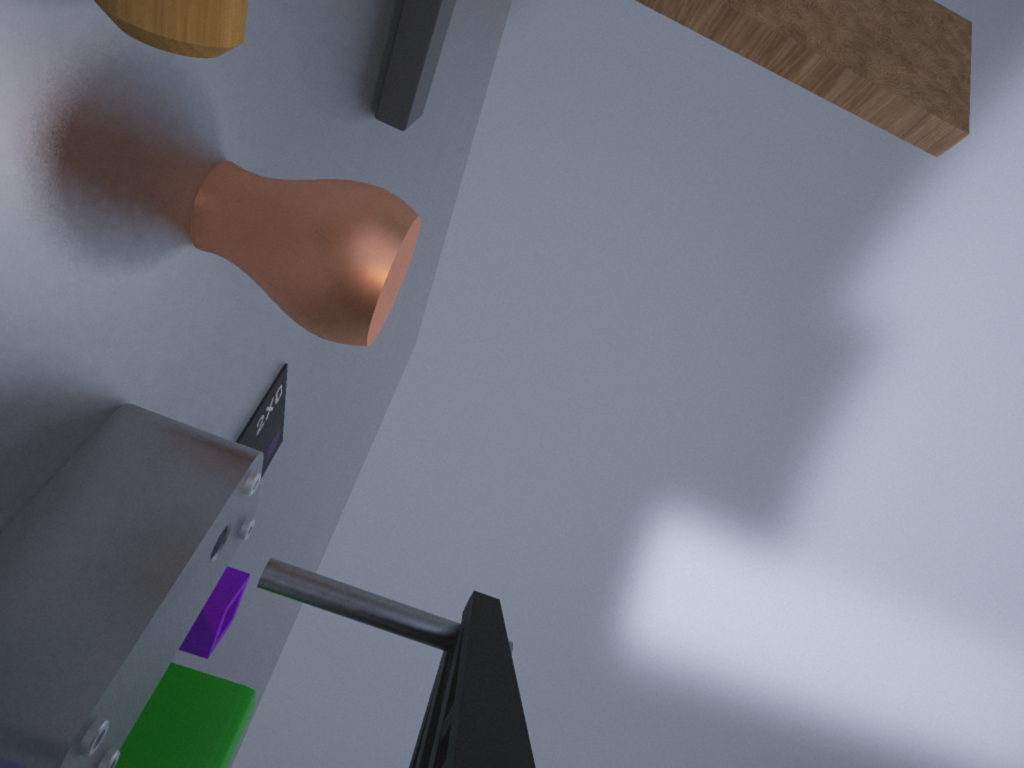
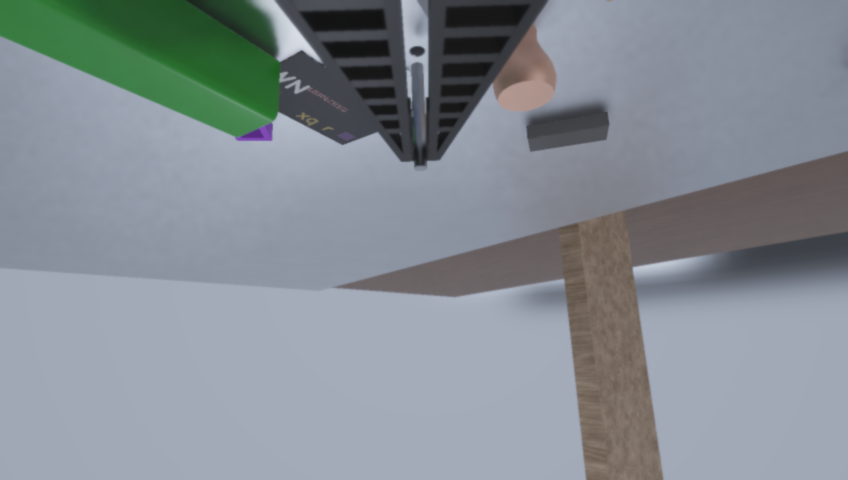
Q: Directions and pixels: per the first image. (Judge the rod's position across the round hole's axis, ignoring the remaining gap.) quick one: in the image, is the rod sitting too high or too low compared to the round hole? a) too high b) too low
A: b
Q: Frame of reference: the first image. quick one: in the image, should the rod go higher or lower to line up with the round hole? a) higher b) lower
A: a
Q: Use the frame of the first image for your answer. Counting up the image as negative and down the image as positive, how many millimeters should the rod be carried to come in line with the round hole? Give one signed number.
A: -2.1 mm
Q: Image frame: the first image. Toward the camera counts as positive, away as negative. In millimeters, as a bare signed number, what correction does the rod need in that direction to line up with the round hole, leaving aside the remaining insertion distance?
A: -2.0
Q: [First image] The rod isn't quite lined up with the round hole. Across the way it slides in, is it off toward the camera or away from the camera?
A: toward
